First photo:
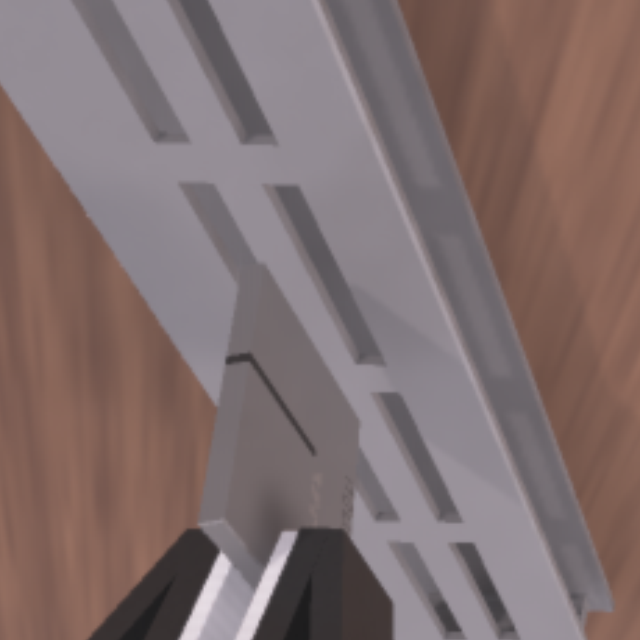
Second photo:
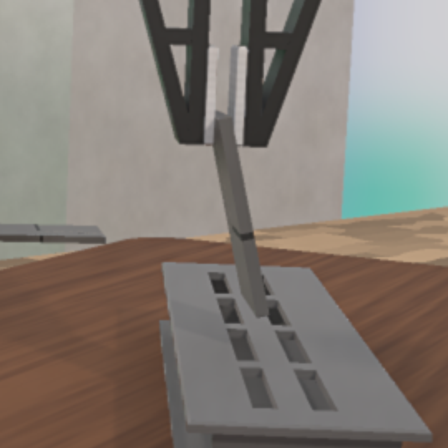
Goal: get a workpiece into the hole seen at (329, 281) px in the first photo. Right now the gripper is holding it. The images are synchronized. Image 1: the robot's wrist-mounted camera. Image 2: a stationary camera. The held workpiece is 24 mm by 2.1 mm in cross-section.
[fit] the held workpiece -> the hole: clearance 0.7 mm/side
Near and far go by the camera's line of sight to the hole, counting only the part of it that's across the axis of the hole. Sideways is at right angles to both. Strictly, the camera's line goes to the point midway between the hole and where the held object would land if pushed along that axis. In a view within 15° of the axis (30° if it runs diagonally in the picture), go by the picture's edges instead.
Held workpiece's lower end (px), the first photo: [305, 348]
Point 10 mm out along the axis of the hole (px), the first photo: [296, 349]
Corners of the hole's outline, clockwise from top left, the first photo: [261, 184], [298, 185], [386, 365], [355, 364]
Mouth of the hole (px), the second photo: [242, 344]
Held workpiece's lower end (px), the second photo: [254, 304]
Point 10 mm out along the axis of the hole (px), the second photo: [245, 283]
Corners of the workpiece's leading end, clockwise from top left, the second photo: [241, 294], [253, 292], [269, 315], [256, 318]
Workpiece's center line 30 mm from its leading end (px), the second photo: [220, 126]
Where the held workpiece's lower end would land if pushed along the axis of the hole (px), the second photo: [252, 339]
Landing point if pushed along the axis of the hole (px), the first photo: [323, 309]
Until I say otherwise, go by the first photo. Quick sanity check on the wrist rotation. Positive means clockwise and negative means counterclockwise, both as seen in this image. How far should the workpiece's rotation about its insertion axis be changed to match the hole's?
2°
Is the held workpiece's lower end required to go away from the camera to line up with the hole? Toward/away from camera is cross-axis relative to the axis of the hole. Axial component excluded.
No
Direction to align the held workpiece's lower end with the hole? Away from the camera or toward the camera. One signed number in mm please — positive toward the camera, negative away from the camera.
4.5
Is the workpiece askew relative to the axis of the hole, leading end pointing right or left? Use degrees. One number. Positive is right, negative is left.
-12
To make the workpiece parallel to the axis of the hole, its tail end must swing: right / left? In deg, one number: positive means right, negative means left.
-12
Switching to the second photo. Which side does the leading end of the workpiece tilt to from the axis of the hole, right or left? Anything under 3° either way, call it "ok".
Right
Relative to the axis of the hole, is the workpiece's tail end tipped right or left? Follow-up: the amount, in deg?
Left, 14°
